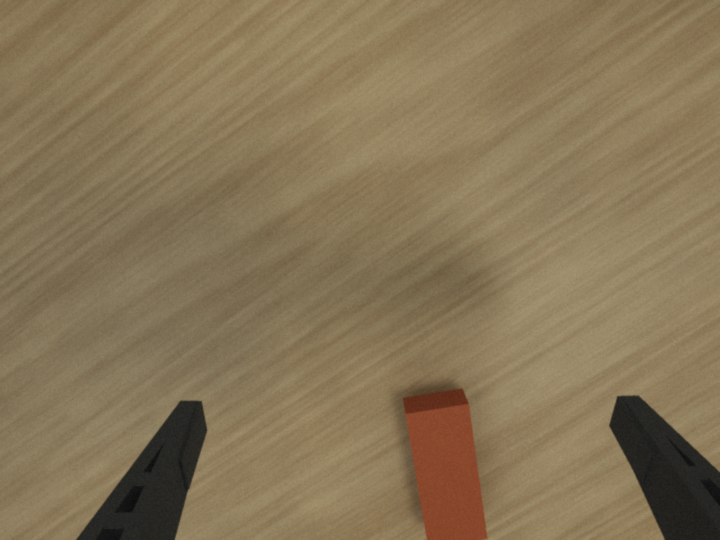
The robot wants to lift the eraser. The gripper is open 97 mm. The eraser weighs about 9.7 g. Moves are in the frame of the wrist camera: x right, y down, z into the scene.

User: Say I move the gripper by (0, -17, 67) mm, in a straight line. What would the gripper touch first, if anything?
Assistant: The table

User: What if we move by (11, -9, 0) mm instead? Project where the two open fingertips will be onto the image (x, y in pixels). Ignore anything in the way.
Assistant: (250, 378) and (658, 373)

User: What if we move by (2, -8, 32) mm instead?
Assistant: (241, 361) and (572, 357)
